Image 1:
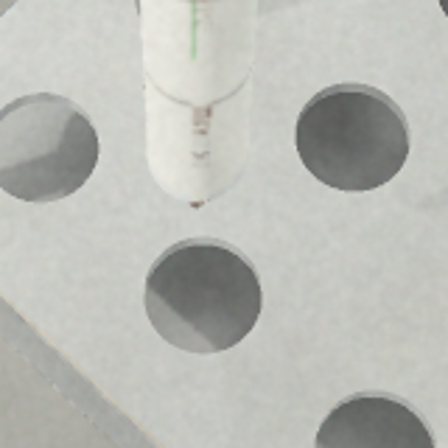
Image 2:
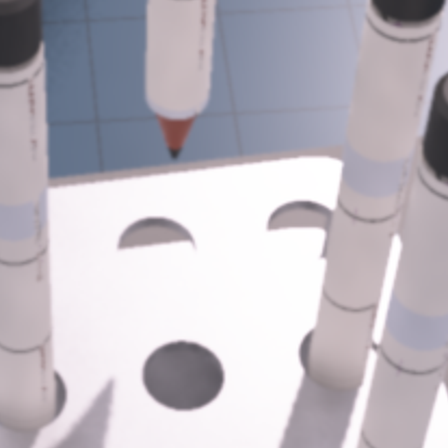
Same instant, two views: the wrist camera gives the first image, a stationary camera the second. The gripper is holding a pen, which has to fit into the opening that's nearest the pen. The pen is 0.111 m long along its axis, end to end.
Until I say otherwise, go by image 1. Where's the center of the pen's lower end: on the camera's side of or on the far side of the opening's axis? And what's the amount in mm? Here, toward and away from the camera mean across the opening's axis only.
Far side, 2 mm
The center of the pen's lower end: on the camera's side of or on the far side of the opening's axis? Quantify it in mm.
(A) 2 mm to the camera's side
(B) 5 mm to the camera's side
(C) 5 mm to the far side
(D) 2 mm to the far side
D
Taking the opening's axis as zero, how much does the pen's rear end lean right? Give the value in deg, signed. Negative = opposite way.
0.2
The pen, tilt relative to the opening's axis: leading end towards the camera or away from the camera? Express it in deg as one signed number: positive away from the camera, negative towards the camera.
0.2
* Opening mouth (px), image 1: [203, 294]
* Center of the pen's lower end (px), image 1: [196, 203]
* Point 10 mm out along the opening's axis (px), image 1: [203, 267]
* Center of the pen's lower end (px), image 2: [174, 157]
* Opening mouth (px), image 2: [156, 247]
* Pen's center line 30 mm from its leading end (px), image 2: [180, 22]
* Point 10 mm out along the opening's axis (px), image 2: [158, 210]
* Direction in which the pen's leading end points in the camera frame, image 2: [0.01, 0.62, 0.78]
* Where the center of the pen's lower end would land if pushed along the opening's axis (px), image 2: [169, 251]
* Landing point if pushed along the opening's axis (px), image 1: [196, 275]
